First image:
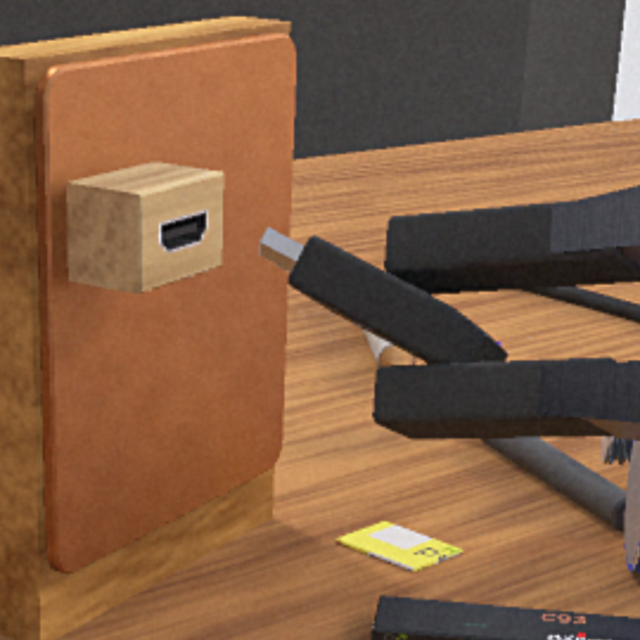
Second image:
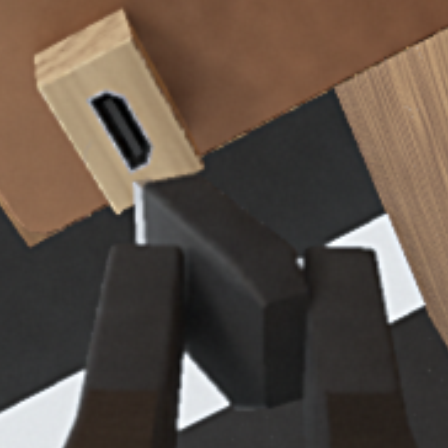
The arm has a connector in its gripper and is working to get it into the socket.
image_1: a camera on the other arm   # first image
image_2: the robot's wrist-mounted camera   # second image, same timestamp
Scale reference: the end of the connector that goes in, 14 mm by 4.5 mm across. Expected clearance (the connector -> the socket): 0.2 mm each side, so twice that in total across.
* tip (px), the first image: (276, 249)
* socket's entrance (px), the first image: (183, 232)
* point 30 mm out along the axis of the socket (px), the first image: (332, 257)
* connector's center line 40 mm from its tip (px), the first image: (475, 354)
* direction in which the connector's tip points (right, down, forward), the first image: [-0.80, -0.50, 0.33]
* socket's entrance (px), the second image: (124, 129)
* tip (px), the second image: (149, 222)
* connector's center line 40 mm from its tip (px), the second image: (276, 341)
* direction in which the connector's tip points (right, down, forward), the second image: [-0.44, -0.34, 0.83]
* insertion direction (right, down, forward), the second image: [-0.19, -0.45, 0.87]
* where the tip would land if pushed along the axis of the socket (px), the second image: (133, 159)
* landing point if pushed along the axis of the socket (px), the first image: (165, 230)

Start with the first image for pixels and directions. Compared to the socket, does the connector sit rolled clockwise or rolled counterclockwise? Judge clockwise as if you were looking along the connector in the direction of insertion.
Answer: clockwise

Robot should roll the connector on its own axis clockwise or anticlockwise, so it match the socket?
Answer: anticlockwise

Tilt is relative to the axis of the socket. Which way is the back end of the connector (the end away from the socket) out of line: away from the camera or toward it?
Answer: Away from the camera

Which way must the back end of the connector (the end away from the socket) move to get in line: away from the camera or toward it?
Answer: Toward it

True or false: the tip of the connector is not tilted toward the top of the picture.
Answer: False

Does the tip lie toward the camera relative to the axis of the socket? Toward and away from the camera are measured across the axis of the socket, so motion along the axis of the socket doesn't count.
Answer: yes

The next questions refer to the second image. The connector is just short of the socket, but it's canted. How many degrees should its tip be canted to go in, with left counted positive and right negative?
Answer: -16°

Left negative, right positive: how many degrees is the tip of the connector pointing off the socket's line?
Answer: -16°

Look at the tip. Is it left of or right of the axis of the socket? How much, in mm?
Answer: 0 mm

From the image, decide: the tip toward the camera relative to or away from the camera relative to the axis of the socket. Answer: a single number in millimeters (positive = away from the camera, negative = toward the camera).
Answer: 6

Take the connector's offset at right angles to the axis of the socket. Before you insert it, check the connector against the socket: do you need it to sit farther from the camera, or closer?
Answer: Closer
